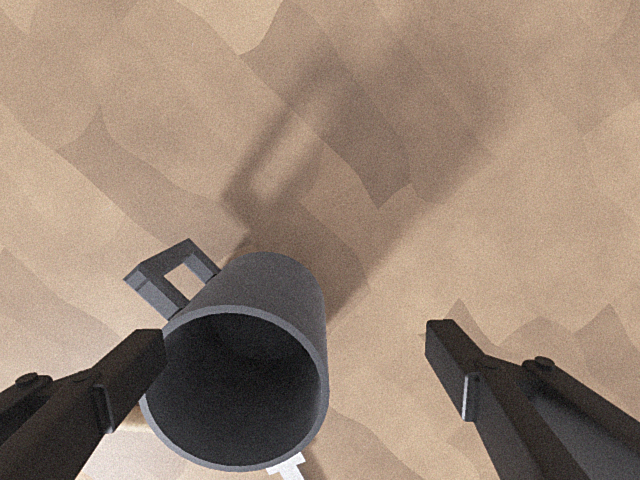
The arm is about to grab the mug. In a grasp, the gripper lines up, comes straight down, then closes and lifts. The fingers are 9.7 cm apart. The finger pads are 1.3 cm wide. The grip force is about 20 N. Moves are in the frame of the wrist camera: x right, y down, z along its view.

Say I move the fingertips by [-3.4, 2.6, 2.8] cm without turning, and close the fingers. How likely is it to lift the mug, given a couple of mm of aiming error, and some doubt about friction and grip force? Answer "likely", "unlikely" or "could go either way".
could go either way
